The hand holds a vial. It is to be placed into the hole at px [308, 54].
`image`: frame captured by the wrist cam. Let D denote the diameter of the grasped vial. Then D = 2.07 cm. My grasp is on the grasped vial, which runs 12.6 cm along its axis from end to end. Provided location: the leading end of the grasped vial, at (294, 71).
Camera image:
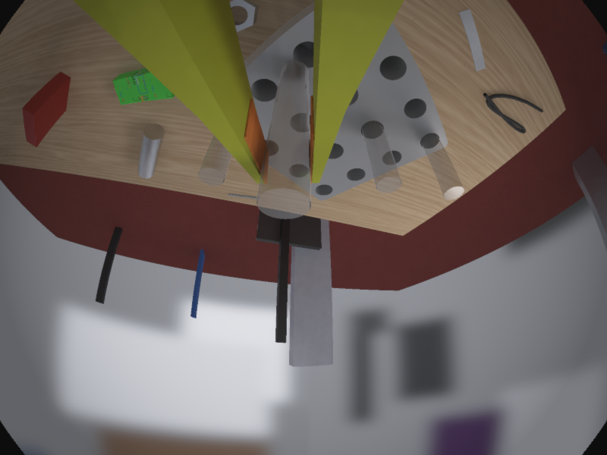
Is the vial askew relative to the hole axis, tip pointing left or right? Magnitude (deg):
0 deg

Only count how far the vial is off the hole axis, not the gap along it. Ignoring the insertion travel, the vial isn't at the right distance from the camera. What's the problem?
It's too far from the camera.

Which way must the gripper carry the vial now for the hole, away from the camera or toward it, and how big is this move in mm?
Toward the camera, 14.7 mm.
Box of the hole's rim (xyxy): [292, 41, 323, 67]
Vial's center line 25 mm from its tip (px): (293, 84)
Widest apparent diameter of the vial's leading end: 24 px
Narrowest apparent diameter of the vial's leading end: 20 px
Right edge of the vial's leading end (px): (306, 72)
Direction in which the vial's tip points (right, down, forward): [0.01, -0.88, 0.47]
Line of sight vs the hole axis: 18 deg
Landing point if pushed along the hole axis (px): (294, 71)
